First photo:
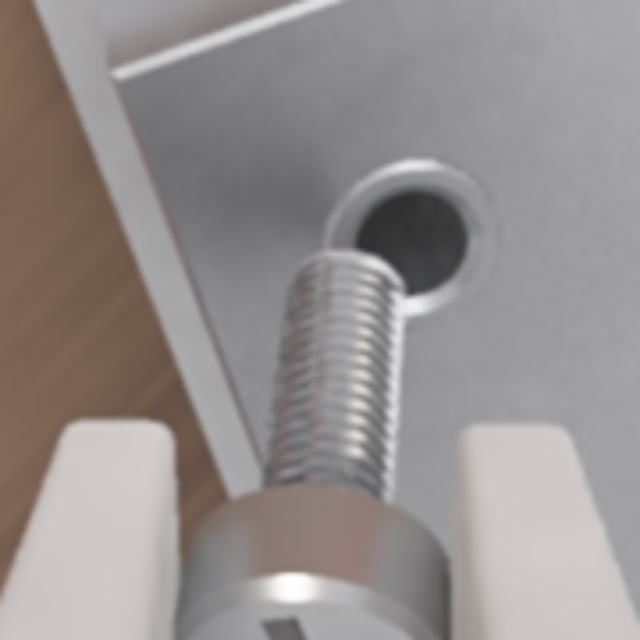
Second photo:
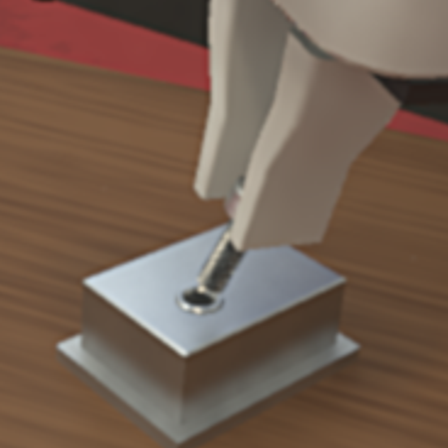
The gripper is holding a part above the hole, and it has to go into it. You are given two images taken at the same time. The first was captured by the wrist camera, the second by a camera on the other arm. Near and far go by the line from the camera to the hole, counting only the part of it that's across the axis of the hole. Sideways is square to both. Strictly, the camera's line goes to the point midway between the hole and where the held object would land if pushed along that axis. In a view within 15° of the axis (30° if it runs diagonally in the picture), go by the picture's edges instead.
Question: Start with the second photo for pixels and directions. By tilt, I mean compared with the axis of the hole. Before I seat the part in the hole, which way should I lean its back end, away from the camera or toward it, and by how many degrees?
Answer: Away from the camera, by 4 degrees.
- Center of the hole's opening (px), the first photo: (413, 249)
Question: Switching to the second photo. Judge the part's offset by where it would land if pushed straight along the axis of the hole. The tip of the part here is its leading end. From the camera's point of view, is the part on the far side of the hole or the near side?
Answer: The near side
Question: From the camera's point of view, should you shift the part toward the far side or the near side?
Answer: The far side
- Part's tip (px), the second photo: (209, 284)
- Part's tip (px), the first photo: (346, 292)
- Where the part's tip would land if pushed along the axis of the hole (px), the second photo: (207, 309)
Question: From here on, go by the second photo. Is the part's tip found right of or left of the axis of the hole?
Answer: Right
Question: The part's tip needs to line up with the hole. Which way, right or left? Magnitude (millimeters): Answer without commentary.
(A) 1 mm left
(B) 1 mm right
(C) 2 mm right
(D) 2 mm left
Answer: D
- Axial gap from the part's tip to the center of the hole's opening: 8 mm
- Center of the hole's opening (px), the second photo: (199, 296)
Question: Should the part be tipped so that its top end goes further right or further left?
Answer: left
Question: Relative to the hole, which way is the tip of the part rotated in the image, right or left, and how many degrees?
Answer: Left, 21 degrees
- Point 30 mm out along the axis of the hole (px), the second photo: (208, 197)
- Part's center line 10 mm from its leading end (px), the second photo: (226, 256)
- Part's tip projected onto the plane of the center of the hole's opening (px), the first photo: (327, 247)
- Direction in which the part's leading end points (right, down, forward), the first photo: [0.12, -0.70, 0.70]
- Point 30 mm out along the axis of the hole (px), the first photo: (524, 459)
